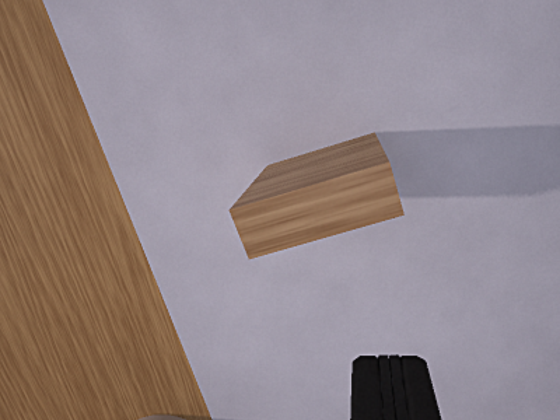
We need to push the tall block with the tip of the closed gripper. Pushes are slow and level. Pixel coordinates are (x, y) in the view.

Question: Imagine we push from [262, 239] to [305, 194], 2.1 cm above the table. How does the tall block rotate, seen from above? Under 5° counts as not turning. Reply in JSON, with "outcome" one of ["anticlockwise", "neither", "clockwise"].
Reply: {"outcome": "clockwise"}
